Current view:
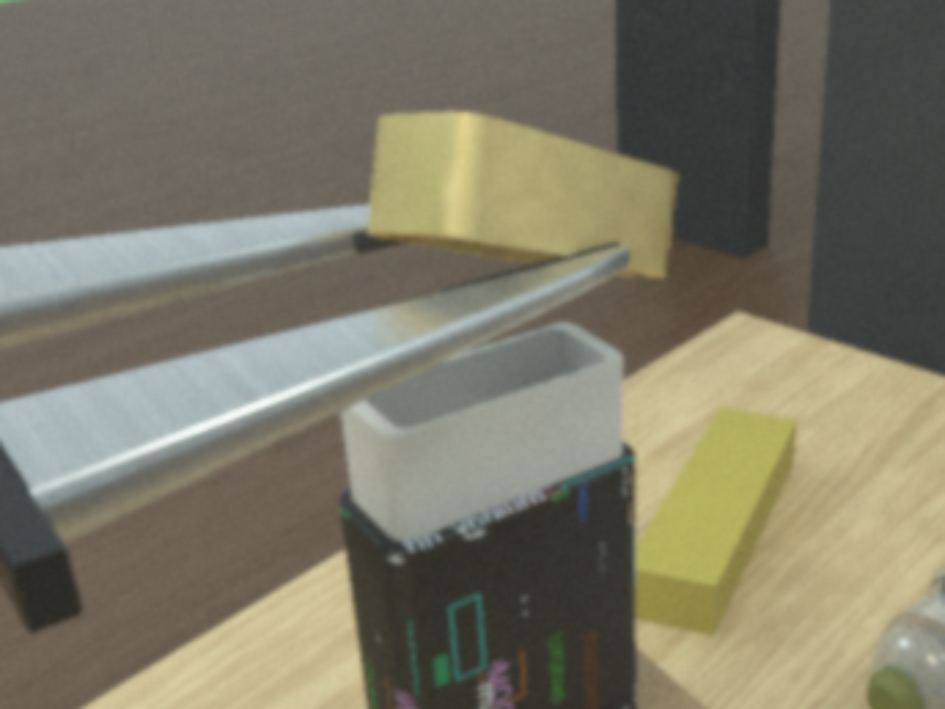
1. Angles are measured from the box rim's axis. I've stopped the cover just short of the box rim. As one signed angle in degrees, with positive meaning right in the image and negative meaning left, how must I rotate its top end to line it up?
-9.0°

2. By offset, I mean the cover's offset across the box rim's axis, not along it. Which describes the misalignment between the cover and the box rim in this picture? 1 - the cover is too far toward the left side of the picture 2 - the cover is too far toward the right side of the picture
2

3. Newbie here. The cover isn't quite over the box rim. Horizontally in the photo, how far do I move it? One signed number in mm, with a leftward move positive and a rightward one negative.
+9 mm

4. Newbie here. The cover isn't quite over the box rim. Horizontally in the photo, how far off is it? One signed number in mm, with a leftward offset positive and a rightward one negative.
-9 mm

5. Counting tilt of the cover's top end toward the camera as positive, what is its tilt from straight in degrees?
-26.4°

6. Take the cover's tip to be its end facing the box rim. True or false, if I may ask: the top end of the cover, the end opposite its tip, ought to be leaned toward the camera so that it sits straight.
True

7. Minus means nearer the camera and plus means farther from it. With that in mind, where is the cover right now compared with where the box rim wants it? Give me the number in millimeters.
+4 mm

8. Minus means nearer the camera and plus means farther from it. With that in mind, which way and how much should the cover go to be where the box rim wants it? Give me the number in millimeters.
-4 mm

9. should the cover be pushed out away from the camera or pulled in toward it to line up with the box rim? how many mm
pulled in toward the camera, 4 mm
